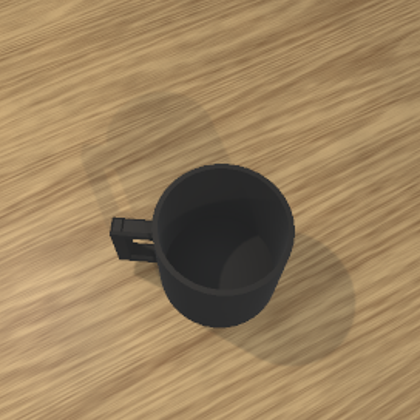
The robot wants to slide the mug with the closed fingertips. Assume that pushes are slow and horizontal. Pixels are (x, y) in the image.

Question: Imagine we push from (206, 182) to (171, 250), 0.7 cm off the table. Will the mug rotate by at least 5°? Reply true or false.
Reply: true
